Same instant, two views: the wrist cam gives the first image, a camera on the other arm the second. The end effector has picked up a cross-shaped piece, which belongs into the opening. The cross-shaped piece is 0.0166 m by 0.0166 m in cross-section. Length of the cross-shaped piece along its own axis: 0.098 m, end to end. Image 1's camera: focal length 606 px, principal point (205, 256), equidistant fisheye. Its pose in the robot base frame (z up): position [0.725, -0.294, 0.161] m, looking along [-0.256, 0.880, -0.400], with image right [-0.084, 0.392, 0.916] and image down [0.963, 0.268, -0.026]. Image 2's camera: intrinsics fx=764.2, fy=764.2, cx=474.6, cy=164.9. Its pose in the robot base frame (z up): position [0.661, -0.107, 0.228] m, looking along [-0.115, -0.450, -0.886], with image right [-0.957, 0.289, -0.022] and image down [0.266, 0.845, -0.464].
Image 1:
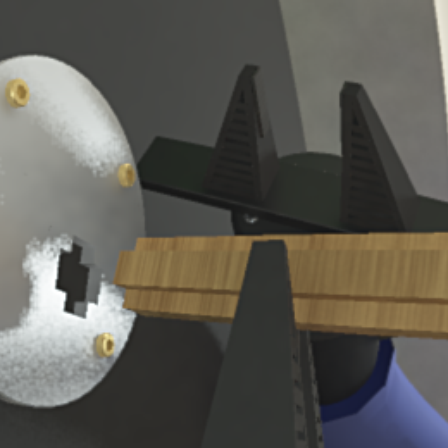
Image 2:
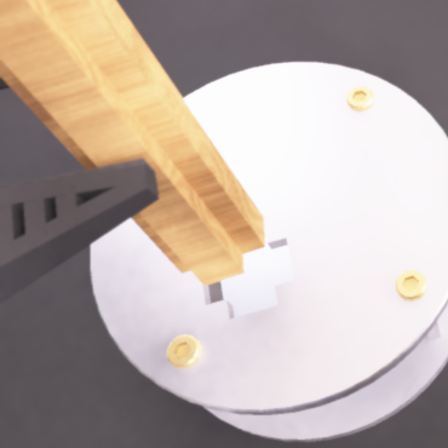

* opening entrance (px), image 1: (79, 277)

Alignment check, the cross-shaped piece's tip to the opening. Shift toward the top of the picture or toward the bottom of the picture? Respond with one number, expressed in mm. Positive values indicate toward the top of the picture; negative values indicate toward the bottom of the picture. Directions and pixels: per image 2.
1

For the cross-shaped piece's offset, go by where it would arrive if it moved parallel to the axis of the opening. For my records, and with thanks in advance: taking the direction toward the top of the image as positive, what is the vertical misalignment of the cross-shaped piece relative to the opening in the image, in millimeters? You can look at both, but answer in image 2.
-1 mm
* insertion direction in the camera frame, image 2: [0.02, 0.46, 0.89]
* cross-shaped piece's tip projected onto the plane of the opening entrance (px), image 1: (81, 277)
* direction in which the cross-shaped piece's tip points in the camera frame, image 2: [0.19, 0.63, 0.76]

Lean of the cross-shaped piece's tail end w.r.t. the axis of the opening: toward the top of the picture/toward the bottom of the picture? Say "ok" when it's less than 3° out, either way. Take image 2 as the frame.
up

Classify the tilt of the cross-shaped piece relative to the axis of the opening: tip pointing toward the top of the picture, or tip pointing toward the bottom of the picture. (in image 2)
down
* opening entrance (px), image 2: (246, 270)

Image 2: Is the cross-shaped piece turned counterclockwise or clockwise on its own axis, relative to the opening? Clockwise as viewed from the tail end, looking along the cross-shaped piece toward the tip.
clockwise
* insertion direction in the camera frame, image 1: [-0.92, 0.03, 0.40]
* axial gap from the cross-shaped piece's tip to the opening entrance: 17 mm
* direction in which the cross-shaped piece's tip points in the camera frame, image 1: [-0.78, 0.00, 0.62]
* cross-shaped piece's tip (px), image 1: (141, 277)
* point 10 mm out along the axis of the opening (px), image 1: (114, 277)
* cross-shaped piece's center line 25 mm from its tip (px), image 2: (158, 163)
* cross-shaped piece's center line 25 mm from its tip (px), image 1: (227, 280)
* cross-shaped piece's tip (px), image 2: (223, 244)
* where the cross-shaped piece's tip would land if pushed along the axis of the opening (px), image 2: (248, 274)

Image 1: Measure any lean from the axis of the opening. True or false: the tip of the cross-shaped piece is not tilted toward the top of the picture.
False

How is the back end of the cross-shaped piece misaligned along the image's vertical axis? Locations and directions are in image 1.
Tilted down

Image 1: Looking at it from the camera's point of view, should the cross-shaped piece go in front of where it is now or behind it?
front

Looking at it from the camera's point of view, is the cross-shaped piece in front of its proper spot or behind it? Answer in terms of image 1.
behind
